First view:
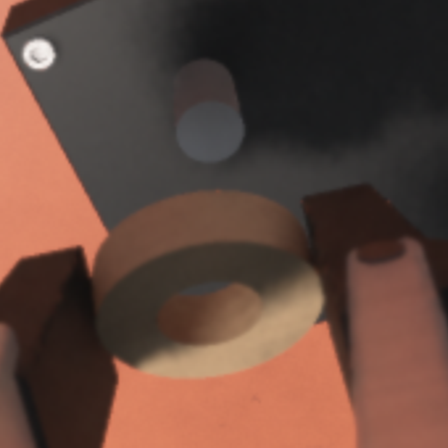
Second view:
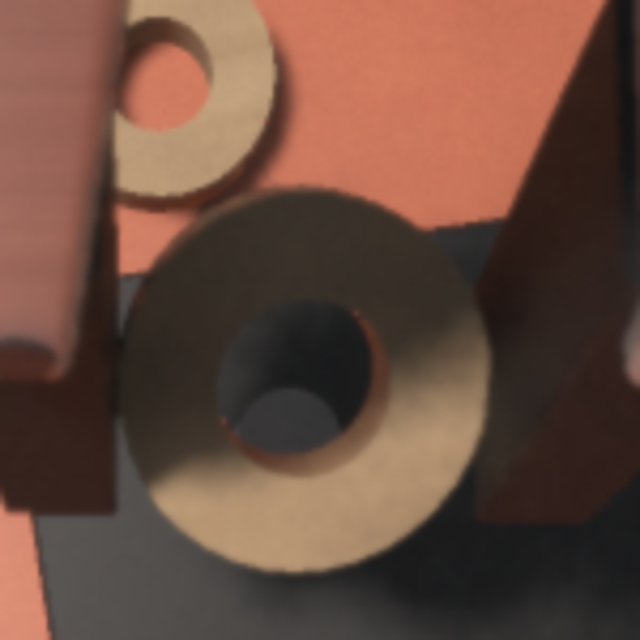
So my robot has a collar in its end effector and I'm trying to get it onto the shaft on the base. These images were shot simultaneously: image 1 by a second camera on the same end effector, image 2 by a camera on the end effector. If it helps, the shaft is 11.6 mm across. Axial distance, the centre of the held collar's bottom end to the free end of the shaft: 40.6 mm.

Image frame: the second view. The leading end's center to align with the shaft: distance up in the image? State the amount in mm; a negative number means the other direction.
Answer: -0.9
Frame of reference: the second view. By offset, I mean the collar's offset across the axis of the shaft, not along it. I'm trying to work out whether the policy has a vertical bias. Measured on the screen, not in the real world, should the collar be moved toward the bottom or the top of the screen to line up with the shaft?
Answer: Bottom
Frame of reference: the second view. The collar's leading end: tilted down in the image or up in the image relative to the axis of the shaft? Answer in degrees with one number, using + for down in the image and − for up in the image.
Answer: -18
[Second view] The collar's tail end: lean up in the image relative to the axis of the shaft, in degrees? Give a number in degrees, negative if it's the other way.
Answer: -18
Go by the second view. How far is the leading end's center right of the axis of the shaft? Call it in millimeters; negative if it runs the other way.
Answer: -4.1
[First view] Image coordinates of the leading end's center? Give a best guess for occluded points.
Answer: [200, 264]
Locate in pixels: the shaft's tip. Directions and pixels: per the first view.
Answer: [210, 132]
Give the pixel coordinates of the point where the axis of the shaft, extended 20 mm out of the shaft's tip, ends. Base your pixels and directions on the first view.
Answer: [219, 188]
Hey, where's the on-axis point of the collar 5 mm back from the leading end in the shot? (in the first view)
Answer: [206, 293]
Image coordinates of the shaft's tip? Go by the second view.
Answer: [288, 442]
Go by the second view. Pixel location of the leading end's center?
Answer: [291, 372]
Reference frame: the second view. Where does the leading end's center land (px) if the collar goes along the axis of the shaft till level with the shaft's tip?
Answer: [251, 433]
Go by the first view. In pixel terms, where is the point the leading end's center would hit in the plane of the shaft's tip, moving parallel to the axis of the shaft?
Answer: [186, 133]
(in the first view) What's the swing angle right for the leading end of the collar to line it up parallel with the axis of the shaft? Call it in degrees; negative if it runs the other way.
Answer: 3
